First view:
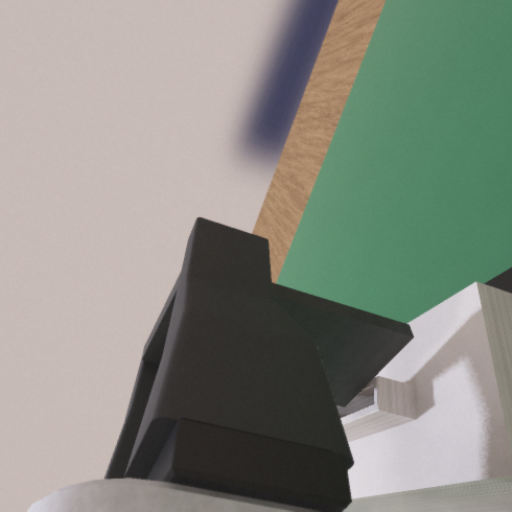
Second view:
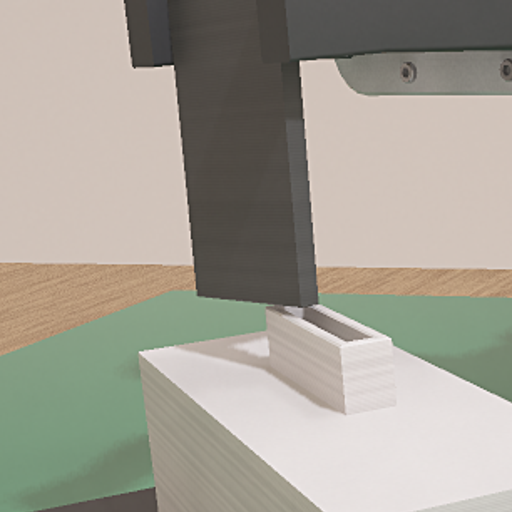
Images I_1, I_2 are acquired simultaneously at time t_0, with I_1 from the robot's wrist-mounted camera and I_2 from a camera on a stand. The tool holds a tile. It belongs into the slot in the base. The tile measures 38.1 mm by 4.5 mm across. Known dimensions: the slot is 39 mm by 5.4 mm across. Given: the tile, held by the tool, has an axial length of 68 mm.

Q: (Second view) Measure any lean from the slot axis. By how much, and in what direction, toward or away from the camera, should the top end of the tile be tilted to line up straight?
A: 3.9° toward the camera

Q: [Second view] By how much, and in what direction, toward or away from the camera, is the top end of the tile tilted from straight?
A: 3.9° away from the camera

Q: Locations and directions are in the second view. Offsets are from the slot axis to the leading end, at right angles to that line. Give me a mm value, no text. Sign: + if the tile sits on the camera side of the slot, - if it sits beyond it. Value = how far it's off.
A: -20.0

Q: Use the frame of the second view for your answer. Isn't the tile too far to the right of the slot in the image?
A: No

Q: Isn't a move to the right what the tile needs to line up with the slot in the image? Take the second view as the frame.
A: Yes
